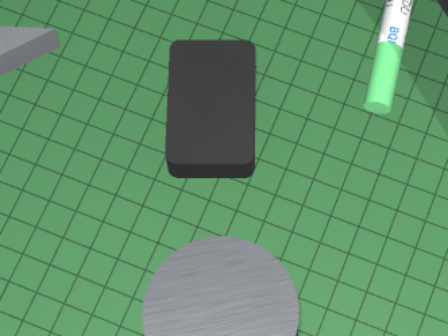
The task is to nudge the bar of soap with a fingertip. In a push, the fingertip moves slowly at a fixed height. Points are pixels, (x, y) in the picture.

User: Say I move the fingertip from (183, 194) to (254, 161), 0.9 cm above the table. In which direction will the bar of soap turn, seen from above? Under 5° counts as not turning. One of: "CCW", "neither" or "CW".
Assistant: CCW
